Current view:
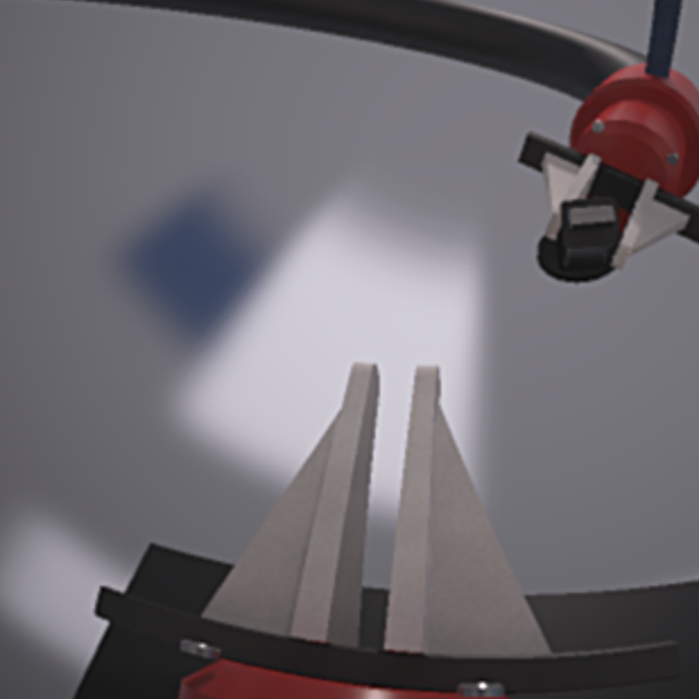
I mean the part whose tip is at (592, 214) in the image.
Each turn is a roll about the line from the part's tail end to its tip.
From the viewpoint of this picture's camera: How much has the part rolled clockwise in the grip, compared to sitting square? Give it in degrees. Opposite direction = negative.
-31
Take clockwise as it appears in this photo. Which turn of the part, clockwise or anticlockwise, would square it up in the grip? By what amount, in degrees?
clockwise, 31°
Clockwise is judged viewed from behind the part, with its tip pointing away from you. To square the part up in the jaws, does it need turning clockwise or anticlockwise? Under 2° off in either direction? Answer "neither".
anticlockwise
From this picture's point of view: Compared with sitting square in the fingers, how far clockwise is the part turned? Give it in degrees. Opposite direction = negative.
-31
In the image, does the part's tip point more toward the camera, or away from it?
toward
